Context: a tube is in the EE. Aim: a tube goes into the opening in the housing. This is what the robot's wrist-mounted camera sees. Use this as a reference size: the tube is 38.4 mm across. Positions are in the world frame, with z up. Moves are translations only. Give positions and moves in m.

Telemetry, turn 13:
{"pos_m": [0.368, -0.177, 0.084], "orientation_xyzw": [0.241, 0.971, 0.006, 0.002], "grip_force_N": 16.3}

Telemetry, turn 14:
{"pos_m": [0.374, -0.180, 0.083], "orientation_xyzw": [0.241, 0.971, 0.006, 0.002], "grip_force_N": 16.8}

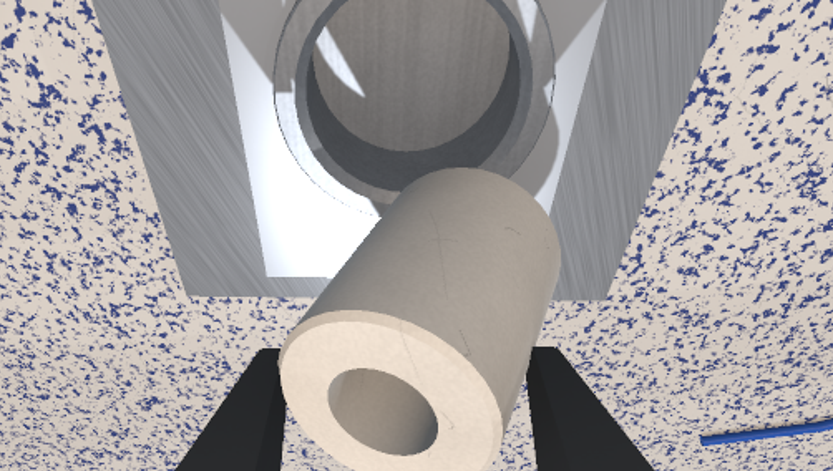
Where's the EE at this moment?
[0.374, -0.180, 0.083]
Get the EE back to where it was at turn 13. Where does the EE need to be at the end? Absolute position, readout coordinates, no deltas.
[0.368, -0.177, 0.084]
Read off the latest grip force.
16.8 N
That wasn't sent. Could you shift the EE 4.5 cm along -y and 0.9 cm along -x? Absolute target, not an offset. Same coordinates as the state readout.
[0.365, -0.225, 0.083]
